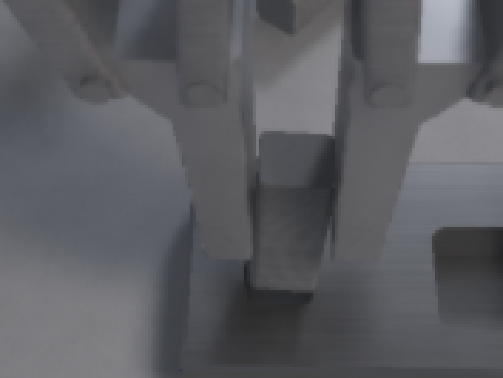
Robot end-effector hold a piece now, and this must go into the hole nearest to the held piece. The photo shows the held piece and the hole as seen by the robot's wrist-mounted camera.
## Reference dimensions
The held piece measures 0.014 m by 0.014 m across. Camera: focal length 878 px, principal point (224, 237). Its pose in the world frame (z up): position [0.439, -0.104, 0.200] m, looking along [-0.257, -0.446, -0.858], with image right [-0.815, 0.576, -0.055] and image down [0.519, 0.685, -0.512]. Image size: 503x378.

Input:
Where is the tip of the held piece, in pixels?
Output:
(283, 263)
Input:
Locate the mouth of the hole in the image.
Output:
(278, 275)
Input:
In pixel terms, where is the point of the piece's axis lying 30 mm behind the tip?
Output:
(296, 164)
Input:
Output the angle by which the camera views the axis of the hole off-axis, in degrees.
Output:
28 degrees
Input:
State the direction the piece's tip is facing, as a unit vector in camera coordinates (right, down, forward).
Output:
[-0.03, 0.62, 0.78]
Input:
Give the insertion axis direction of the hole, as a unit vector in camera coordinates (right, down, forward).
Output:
[0.06, 0.51, 0.86]
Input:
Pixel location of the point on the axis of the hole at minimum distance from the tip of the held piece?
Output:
(278, 262)
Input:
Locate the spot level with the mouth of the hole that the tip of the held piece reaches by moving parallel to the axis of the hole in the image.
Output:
(282, 276)
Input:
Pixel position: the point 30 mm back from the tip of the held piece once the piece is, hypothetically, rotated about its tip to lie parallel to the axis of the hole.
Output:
(283, 181)
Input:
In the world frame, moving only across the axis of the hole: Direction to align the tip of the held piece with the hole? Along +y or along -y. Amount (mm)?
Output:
-y, 0.8 mm
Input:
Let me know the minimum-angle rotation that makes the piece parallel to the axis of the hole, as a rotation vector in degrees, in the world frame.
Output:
[-4, 8, 0]
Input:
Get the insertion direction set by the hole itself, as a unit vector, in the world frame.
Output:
[0.00, 0.00, -1.00]
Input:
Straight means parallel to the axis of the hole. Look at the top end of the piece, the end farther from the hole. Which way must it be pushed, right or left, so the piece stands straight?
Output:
Left
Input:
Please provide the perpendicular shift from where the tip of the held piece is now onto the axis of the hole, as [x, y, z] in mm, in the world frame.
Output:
[0.7, -0.8, 0.0]
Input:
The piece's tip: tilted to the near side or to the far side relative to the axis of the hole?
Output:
near side
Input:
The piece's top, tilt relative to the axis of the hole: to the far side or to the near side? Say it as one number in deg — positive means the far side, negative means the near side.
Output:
8
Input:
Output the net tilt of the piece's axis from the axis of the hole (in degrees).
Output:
9 degrees
